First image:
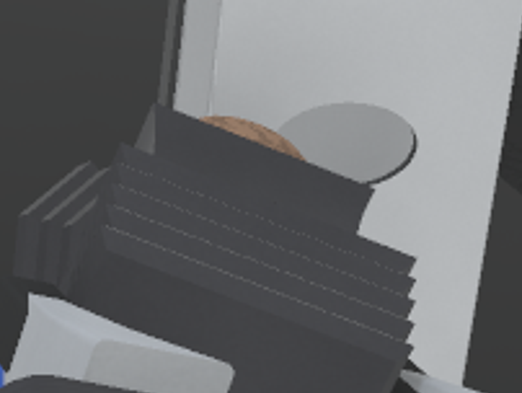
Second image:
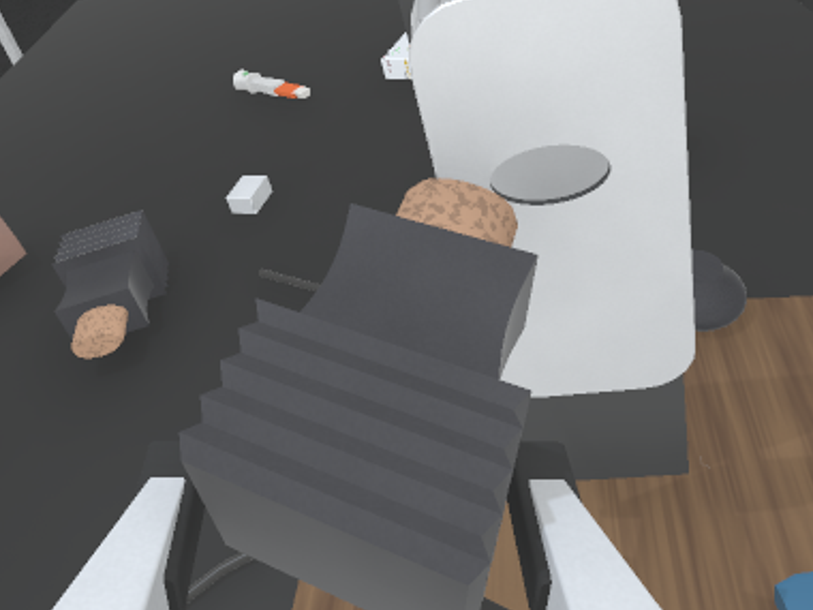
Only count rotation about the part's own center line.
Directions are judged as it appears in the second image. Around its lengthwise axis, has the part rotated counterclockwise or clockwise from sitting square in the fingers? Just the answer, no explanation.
Counterclockwise
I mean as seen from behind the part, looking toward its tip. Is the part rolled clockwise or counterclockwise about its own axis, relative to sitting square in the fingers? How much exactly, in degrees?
Counterclockwise, 3°
